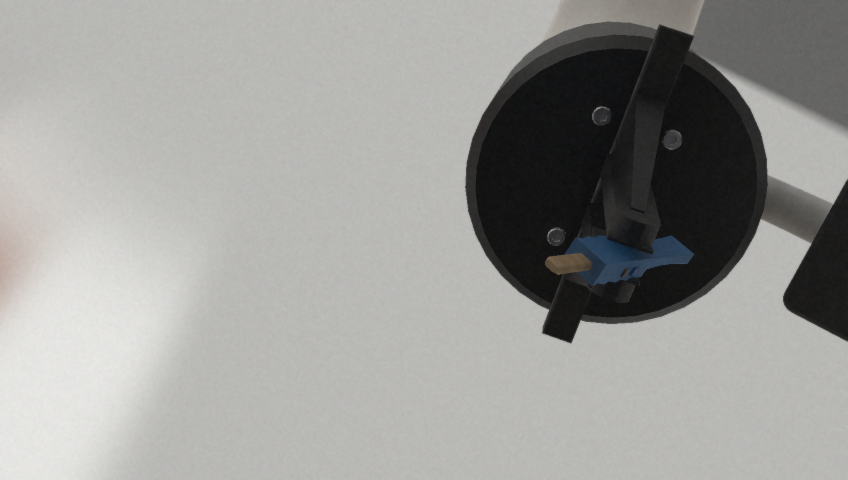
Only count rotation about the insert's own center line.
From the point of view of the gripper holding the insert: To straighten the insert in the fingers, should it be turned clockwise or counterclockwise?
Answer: clockwise
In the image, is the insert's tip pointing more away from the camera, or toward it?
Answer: toward
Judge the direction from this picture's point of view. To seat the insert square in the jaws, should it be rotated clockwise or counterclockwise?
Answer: counterclockwise
